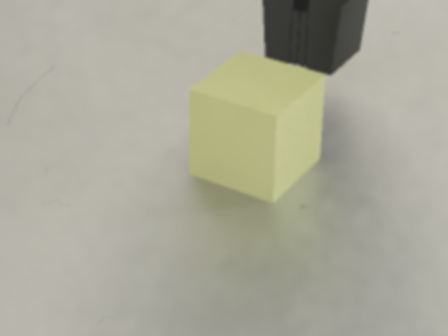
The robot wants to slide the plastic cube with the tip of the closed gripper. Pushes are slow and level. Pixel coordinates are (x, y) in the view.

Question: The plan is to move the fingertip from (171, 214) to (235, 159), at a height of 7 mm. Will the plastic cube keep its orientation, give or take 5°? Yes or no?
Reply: Yes
